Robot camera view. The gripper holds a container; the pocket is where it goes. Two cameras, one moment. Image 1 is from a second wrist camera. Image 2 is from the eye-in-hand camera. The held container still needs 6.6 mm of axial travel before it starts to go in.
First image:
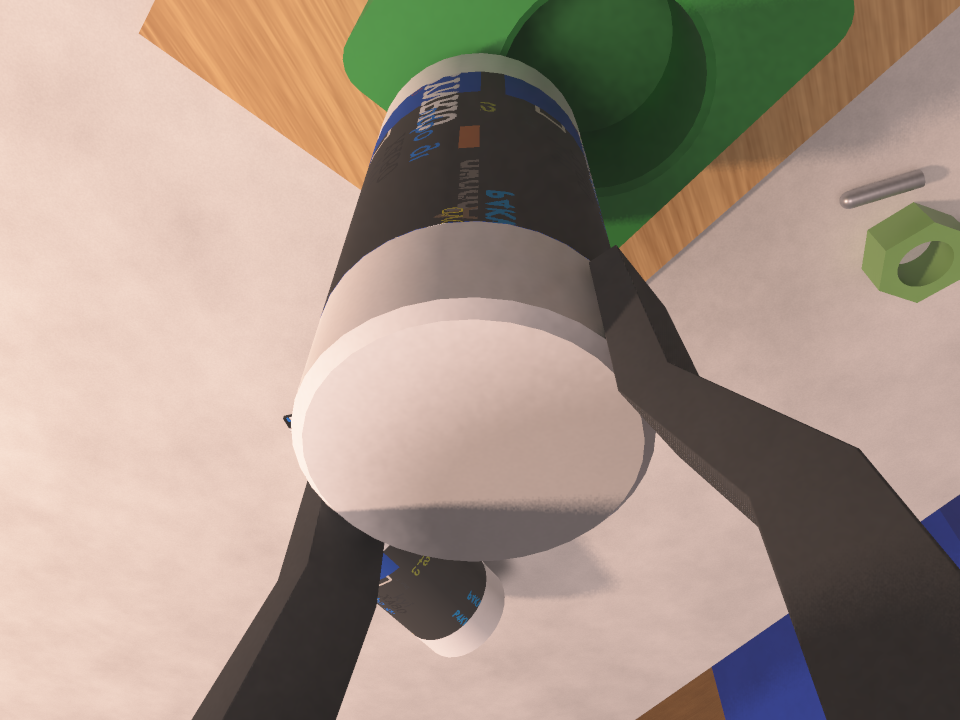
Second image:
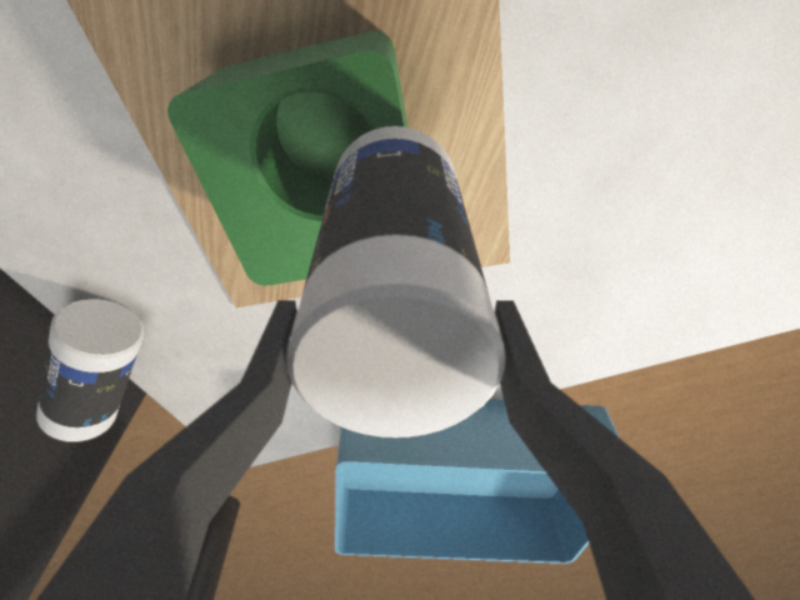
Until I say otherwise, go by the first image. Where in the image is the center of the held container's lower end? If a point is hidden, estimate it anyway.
(479, 155)

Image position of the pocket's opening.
(603, 95)

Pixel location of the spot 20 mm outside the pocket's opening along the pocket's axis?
(614, 122)

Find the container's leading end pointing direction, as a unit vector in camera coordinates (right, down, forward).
[0.01, -0.62, 0.78]

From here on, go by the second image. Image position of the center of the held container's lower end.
(395, 188)

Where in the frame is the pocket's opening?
(317, 161)

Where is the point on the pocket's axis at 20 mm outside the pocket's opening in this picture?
(311, 178)

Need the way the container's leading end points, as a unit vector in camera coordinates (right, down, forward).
[0.00, -0.63, 0.77]

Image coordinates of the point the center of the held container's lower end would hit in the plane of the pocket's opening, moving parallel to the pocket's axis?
(395, 182)

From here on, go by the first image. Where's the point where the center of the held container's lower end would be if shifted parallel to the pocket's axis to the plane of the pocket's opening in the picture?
(479, 146)

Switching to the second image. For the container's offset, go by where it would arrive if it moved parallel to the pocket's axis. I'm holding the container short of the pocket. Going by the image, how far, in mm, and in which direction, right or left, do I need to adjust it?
36 mm, left

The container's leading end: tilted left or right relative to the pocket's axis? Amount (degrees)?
0°

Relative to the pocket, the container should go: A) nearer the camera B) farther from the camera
A

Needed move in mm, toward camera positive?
2 mm

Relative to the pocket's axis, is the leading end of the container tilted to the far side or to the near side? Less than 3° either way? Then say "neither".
neither

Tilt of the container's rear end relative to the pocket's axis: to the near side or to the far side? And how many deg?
0°

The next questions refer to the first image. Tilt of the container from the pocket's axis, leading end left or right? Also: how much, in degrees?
0°
